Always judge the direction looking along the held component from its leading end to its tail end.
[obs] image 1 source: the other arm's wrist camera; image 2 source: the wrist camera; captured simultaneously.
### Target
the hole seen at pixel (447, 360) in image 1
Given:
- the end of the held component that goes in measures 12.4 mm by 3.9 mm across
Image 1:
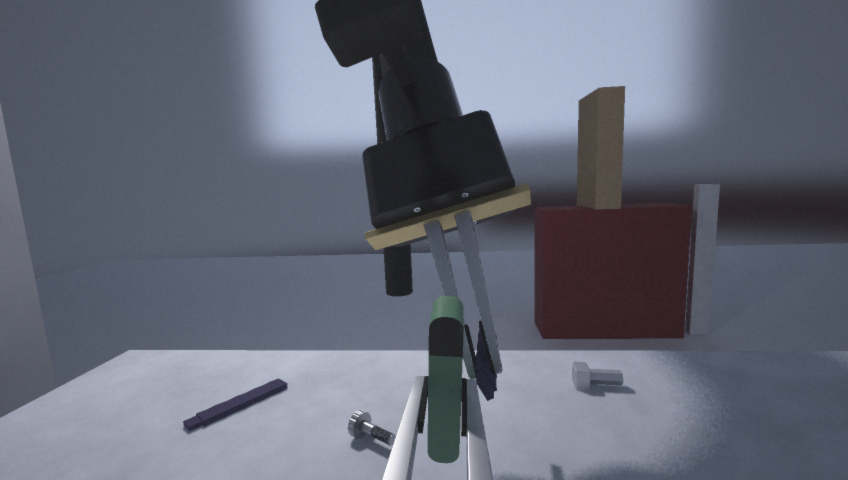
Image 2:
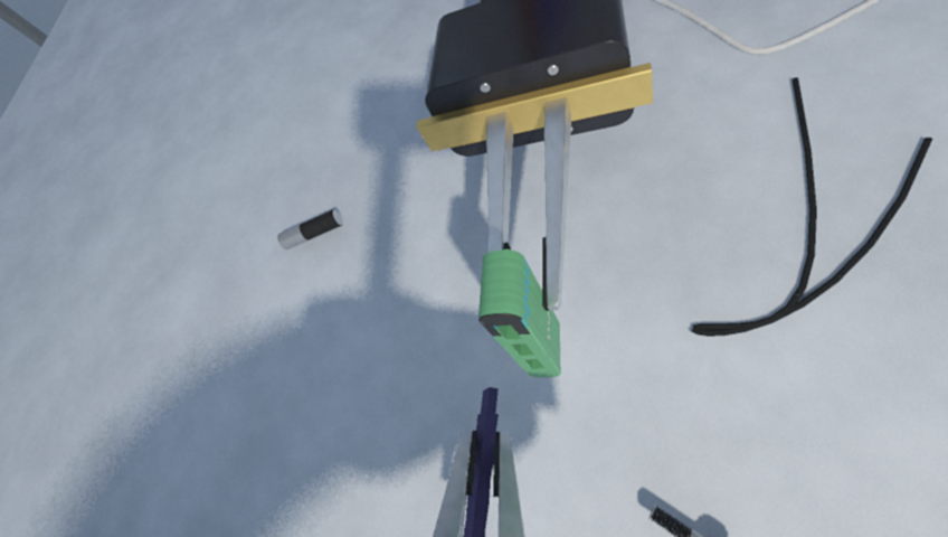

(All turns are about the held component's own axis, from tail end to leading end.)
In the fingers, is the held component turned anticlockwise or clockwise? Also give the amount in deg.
Anticlockwise, 14°
